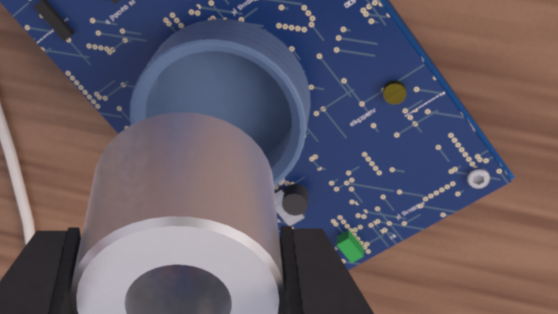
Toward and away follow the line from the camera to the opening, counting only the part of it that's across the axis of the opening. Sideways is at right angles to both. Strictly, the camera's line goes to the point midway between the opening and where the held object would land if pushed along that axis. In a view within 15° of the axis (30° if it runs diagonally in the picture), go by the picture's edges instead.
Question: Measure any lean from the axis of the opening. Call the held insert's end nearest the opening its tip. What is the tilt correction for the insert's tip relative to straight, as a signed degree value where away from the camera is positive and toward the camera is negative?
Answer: +2°
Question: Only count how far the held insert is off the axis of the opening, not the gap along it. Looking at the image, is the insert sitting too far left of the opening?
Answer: Yes
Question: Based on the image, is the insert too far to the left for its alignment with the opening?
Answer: Yes
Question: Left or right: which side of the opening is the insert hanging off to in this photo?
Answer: left
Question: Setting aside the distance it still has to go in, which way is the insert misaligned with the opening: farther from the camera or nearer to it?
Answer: Nearer
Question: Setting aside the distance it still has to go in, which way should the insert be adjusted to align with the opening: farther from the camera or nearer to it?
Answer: Farther
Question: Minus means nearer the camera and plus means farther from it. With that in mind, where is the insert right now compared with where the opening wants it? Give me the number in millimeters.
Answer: -3.0 mm
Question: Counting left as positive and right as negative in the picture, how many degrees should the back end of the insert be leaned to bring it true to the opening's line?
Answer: 12°
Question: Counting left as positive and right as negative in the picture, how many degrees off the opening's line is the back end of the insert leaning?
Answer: -12°
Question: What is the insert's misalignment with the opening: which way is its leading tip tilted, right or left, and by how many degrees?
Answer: Left, 12 degrees
